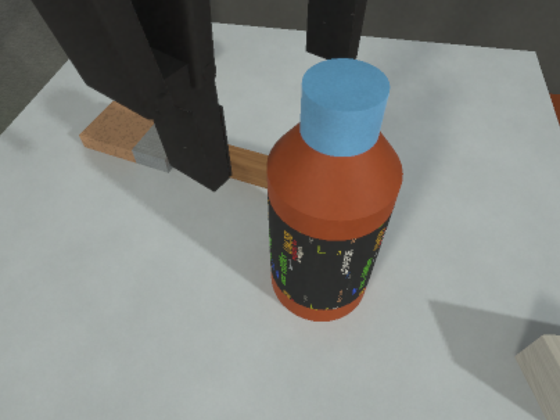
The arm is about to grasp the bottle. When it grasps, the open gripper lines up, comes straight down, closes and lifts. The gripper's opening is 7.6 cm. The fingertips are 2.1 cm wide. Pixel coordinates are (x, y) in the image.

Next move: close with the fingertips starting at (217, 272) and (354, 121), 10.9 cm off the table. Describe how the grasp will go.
A finger hits the bottle on the way in.
